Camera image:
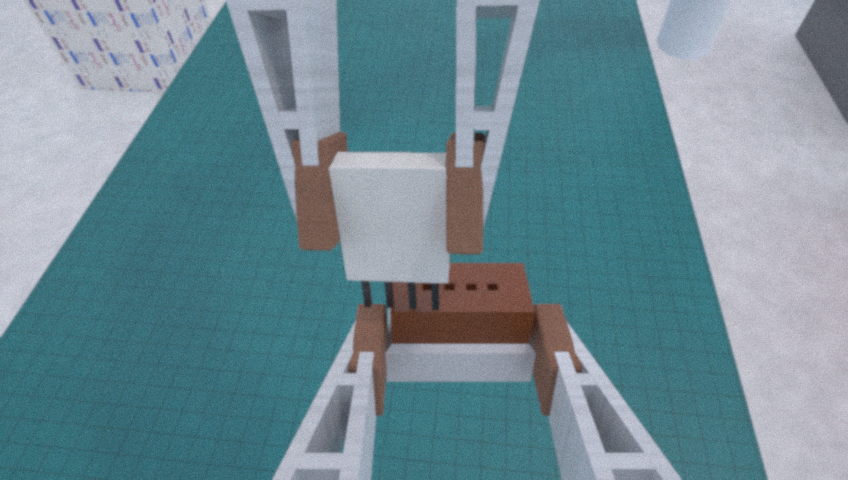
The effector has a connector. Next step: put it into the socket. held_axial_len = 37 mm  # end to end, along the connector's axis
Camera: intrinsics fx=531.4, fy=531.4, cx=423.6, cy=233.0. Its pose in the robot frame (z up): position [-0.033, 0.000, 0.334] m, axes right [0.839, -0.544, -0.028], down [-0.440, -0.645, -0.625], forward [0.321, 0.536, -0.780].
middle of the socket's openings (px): (460, 286)
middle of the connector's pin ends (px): (401, 306)
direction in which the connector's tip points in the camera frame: [0.04, 0.81, 0.58]

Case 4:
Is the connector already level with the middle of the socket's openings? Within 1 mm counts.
yes
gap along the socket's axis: 0.5 mm
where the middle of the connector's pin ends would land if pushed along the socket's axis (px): (401, 307)

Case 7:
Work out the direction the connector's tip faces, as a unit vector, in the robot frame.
[-0.14, -0.24, -0.96]

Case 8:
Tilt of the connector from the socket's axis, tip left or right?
right

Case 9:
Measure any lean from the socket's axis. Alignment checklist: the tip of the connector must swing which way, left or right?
left

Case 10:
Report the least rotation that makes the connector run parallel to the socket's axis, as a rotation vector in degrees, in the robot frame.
[3, 1, -1]

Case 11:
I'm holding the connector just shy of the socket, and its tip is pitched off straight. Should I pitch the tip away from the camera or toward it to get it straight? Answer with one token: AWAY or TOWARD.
AWAY

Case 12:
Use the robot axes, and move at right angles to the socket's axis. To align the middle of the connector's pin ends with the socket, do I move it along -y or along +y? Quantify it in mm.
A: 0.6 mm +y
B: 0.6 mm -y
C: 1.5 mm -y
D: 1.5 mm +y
C

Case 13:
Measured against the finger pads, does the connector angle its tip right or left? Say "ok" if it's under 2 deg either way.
ok

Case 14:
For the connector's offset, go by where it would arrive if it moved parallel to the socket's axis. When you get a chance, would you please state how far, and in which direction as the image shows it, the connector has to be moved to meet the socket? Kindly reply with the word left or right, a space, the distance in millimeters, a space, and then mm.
right 13.4 mm

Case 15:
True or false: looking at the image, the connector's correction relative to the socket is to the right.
True

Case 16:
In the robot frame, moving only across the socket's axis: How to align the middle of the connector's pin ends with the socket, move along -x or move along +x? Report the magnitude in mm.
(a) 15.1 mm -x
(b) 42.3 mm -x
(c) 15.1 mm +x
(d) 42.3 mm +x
c

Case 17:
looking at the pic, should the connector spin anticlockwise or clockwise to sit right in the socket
anticlockwise

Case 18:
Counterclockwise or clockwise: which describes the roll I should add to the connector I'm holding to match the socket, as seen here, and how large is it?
Counterclockwise, 5°.

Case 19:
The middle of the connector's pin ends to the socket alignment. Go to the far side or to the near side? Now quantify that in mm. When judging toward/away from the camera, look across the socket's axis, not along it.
7.4 mm to the far side
